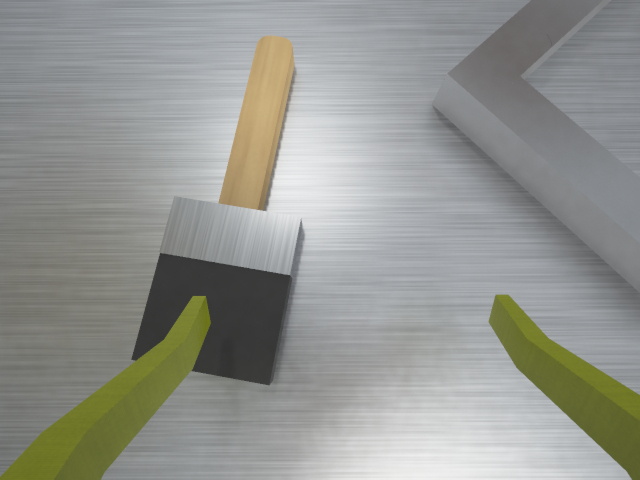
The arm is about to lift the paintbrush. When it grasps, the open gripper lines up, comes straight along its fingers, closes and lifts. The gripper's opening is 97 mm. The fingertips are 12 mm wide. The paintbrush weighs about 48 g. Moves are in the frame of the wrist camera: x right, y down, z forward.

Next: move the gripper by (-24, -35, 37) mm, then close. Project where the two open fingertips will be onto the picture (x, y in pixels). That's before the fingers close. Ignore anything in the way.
(178, 214) and (397, 213)

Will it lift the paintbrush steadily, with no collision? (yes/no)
no
